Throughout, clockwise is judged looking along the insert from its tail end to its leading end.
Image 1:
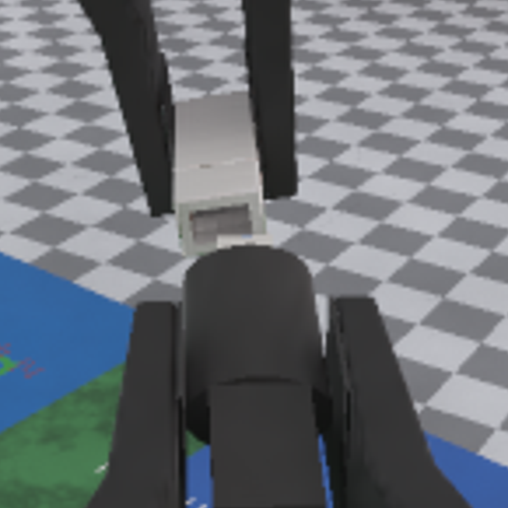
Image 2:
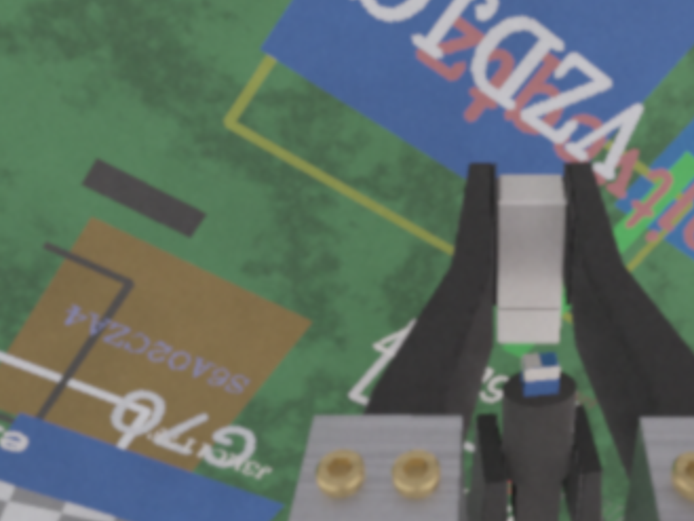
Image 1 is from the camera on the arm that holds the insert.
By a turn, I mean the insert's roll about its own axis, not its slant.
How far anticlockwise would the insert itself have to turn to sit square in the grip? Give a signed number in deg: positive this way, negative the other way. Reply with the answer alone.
0
